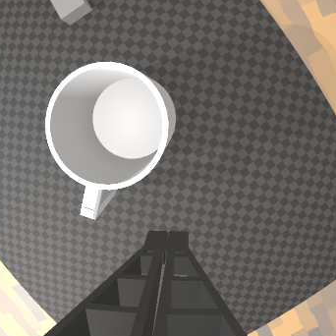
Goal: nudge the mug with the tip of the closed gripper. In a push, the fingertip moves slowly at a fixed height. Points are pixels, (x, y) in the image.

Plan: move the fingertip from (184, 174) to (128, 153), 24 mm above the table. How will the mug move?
It slides, and turns clockwise by about 35° (seen from above).
